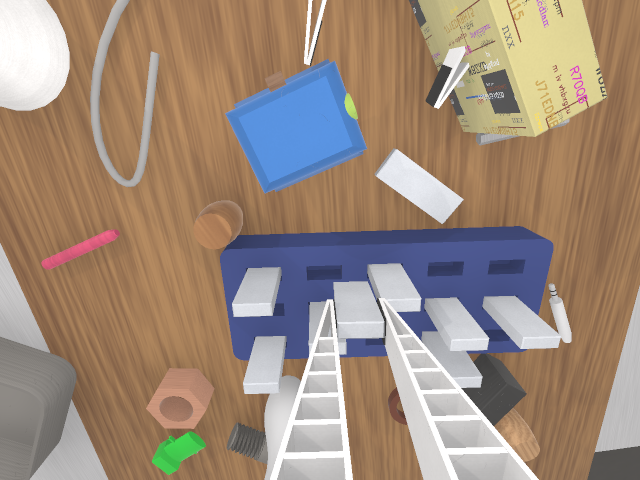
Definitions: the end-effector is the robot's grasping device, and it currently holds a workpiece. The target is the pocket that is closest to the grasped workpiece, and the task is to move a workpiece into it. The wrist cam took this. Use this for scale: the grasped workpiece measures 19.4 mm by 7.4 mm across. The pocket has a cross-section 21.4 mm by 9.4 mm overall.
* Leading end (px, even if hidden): [350, 287]
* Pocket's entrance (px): [324, 272]
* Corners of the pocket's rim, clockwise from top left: [306, 266], [341, 265], [342, 279], [307, 280]
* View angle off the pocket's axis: 26°
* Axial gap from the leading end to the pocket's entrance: 12 mm
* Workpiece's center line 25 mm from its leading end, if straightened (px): [355, 311]
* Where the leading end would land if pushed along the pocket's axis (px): [348, 277]
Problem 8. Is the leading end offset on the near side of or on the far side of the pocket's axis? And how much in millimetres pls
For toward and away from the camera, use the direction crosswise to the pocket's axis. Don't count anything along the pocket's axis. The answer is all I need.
5 mm to the far side
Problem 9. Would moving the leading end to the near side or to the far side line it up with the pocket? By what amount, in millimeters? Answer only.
5 mm to the near side
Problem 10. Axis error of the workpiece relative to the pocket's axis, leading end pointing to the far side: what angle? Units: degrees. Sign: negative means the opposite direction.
10
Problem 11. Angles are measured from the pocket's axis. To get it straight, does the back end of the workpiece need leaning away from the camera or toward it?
Away from the camera
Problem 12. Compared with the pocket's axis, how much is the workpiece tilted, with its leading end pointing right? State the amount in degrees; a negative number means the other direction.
0
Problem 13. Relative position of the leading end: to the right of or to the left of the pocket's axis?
Right
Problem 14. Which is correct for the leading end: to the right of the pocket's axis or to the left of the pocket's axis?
Right
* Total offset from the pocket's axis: 15 mm
